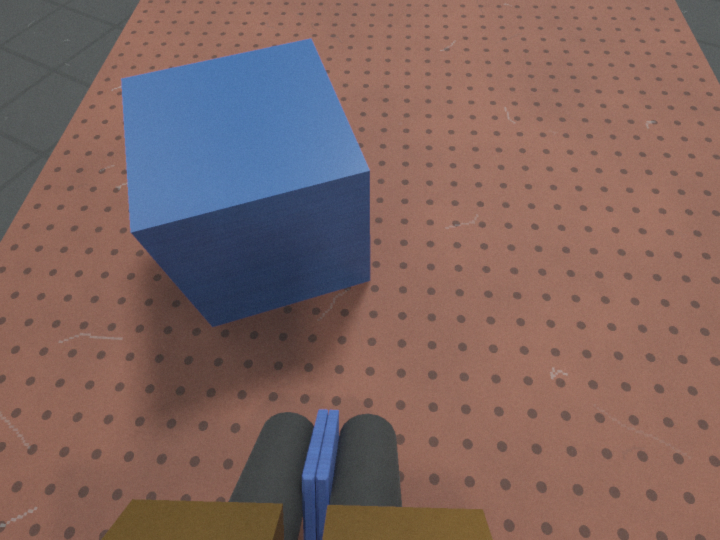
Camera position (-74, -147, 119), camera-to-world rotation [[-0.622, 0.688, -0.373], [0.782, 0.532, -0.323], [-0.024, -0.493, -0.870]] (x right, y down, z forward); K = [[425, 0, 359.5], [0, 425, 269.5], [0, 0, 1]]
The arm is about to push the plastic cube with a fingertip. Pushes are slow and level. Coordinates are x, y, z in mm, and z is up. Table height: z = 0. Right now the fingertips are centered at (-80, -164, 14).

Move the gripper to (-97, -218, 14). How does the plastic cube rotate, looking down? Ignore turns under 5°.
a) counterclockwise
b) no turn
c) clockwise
c

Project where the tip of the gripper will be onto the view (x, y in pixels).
(225, 261)

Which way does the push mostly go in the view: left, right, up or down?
up
